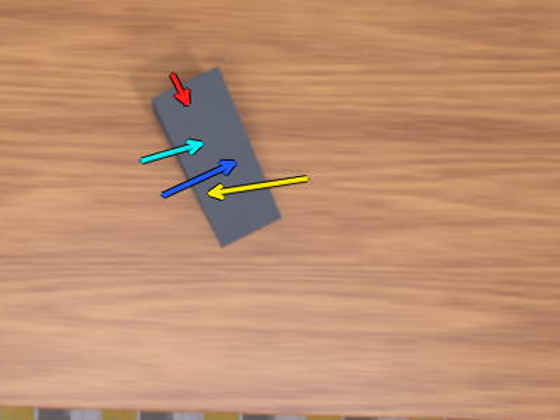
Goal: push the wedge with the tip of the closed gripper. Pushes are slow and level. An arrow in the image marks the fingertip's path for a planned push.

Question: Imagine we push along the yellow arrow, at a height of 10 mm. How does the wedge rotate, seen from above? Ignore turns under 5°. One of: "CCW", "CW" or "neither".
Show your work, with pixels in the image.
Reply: The push goes from (306, 178) to (210, 193).
In the image, it goes mostly left.
The center of mass is at (208, 141).
The push's line passes below the center of mass.
Pushing left, below the center of mass, turns it clockwise.
Answer: CW
